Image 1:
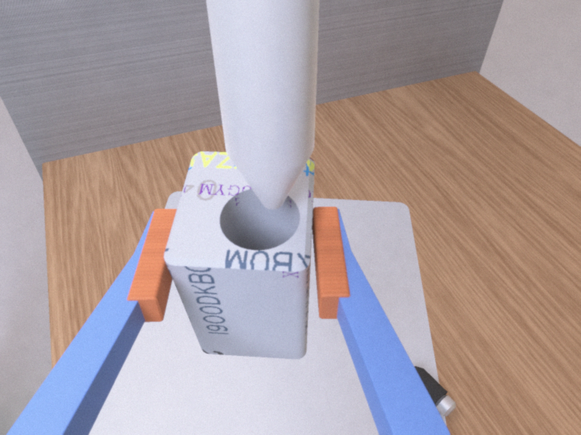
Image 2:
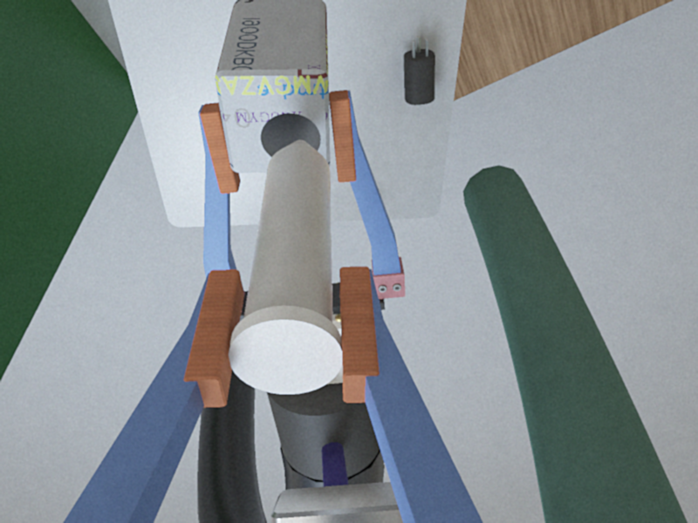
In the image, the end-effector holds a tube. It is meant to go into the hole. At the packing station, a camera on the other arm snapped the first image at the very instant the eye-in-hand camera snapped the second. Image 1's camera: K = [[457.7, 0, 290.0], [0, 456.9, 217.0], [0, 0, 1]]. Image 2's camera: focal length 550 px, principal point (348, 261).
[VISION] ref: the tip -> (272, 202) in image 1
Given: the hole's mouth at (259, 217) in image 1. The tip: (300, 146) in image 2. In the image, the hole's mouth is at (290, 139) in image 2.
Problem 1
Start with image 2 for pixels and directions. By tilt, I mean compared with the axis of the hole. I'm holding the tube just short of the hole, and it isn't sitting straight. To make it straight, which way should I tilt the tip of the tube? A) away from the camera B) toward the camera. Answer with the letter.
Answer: B
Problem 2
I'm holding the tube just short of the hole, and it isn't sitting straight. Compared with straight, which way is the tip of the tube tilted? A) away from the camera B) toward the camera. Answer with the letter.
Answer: A
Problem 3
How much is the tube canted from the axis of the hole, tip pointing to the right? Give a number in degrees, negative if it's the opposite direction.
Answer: 1
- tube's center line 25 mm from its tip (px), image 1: (269, 137)
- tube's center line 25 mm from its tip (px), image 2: (298, 176)
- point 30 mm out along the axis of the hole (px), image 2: (288, 182)
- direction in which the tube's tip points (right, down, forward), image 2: [-0.03, -0.64, 0.77]
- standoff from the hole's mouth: 7 mm
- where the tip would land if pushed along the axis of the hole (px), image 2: (300, 137)
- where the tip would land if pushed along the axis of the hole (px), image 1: (273, 215)
